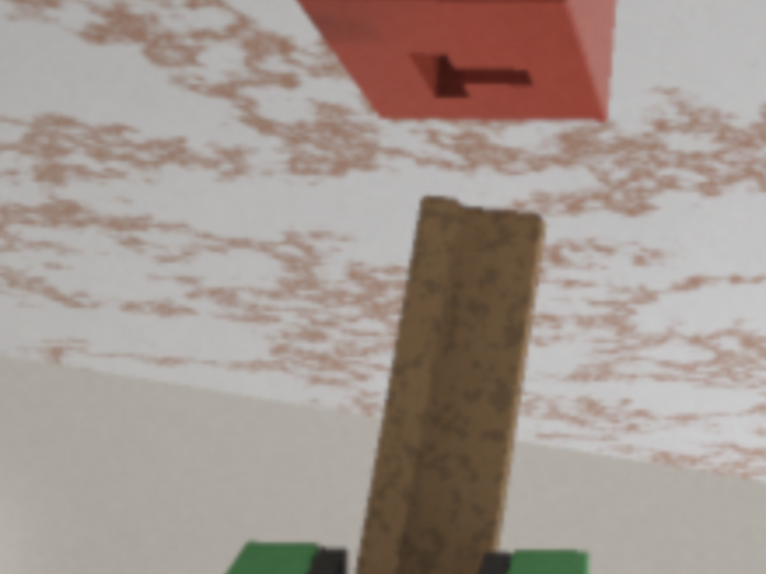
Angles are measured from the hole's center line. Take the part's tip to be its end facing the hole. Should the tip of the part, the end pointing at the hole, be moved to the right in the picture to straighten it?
No
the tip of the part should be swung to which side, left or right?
left
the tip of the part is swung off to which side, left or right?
right
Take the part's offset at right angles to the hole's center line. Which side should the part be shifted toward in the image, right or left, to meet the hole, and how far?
Left, 2.5 mm
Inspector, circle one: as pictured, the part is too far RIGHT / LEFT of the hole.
Right
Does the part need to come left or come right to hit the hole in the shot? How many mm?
Left, 2.5 mm
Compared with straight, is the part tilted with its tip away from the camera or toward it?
It's tilted with its tip toward the camera.
